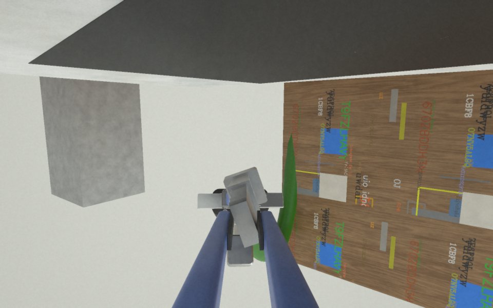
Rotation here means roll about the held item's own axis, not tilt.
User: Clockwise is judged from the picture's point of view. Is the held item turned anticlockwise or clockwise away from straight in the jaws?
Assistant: anticlockwise
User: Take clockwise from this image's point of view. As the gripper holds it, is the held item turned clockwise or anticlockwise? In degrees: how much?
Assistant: anticlockwise, 19°
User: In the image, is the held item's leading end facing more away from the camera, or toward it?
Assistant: away
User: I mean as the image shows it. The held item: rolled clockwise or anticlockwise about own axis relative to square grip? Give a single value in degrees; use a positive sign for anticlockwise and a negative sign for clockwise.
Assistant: 19
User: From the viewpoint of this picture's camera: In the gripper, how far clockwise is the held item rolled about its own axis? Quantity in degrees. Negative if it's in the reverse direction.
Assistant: -19
